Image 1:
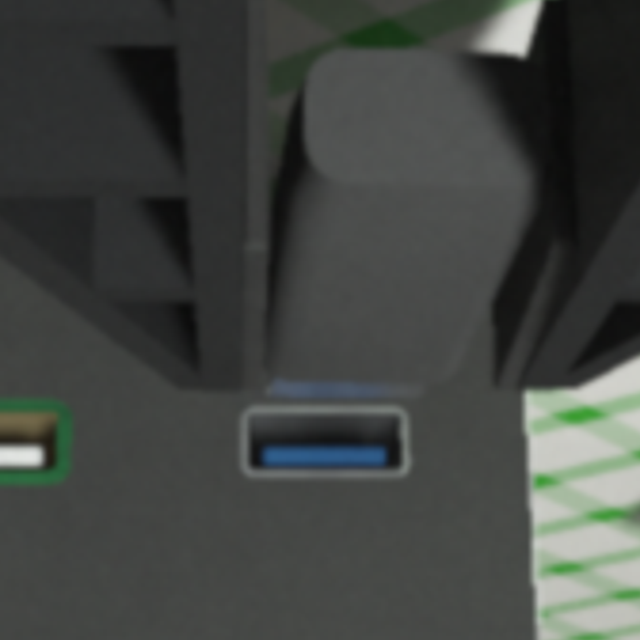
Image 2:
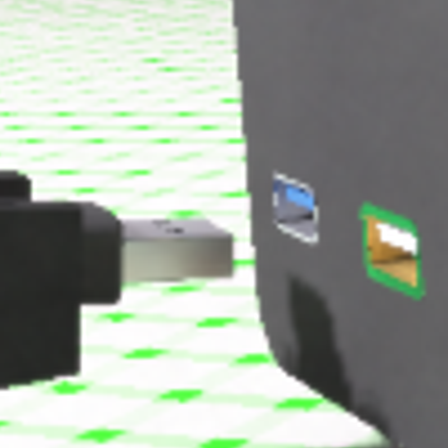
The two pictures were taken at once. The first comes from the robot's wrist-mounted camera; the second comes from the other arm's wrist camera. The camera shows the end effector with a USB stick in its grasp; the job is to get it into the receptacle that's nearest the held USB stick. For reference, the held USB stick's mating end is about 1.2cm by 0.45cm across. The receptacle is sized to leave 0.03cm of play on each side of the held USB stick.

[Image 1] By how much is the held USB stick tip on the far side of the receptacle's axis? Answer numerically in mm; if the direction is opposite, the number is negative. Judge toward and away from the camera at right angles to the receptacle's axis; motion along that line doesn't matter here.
3.2

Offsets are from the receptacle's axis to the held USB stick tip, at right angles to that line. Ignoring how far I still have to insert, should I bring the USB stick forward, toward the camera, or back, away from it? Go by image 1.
I should bring it forward.

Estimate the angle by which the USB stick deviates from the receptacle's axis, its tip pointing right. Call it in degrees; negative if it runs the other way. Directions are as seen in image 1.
-3.2

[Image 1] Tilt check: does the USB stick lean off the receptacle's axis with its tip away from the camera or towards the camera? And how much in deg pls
Away, 5.3°

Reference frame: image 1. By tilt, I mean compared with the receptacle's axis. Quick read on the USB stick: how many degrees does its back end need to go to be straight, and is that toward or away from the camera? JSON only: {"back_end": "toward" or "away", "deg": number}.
{"back_end": "away", "deg": 5.3}

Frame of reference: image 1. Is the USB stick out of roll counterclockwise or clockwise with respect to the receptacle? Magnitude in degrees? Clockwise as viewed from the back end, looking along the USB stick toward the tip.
0.0°

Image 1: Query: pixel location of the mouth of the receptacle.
[324, 441]

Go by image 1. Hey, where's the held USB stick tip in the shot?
[344, 370]

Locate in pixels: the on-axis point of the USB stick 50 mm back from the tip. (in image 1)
[420, 140]

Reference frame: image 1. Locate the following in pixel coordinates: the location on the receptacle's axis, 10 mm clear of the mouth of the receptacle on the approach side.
[329, 398]

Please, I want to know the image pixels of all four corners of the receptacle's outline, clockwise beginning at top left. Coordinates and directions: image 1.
[247, 412], [402, 412], [403, 471], [247, 471]

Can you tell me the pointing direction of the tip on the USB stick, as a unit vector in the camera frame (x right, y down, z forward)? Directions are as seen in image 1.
[-0.05, 0.29, 0.95]

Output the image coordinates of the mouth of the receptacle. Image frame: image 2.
[294, 208]

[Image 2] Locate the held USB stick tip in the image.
[220, 247]

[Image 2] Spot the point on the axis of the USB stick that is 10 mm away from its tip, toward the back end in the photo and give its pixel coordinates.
[127, 251]

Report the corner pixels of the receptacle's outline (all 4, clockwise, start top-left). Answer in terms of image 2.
[273, 176], [312, 192], [316, 241], [277, 223]

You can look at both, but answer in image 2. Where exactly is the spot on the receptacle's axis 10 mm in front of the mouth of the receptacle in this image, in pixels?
[204, 222]

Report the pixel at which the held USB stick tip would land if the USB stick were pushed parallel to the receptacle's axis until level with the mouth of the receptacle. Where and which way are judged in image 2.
[293, 235]

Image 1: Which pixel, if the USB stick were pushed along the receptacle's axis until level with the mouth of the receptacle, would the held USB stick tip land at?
[340, 406]

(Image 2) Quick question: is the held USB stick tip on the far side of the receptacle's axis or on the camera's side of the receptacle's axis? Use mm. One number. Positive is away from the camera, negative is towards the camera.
1.8
